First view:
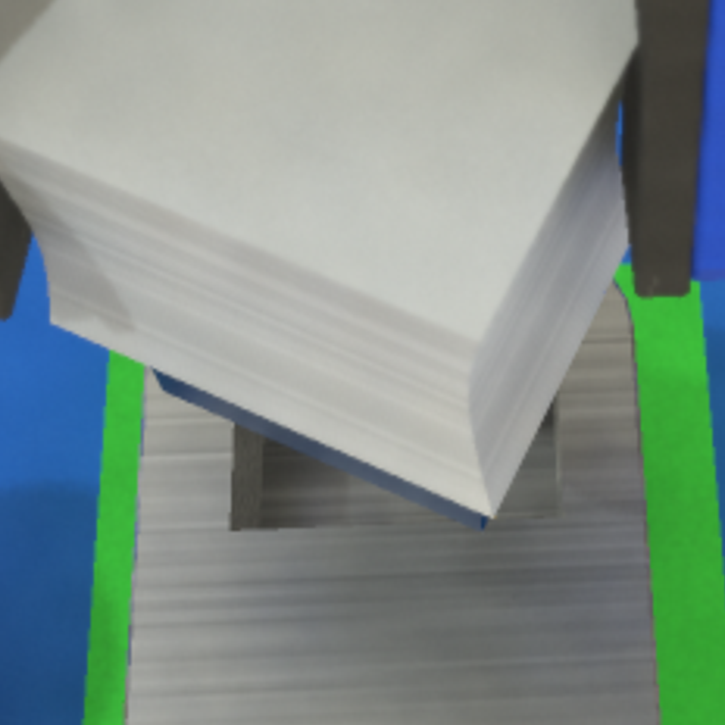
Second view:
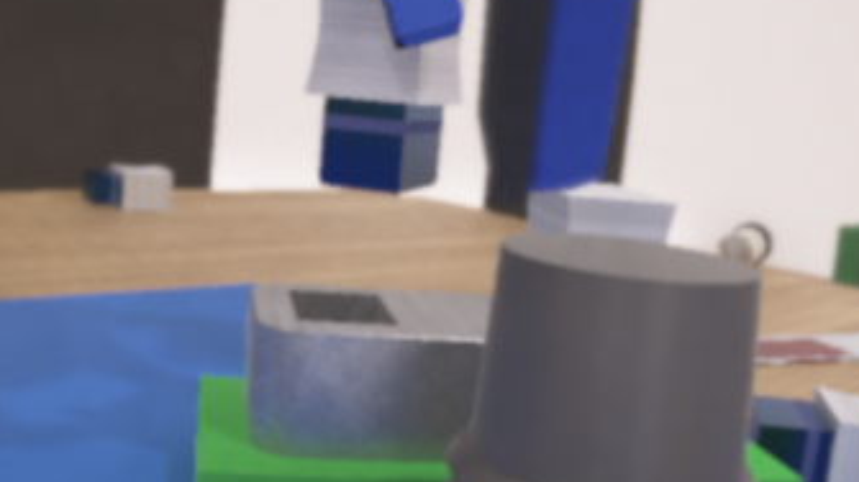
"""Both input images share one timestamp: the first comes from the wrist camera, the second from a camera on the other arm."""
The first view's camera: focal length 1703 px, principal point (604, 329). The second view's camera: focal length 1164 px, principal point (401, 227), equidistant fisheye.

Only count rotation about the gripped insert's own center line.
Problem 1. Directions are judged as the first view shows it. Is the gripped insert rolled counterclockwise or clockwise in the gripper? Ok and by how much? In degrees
Clockwise, 27°
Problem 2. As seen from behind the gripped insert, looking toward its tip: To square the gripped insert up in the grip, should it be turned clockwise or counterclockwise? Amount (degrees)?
Counterclockwise, 27°
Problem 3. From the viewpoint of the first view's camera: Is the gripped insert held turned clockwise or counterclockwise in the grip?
Clockwise
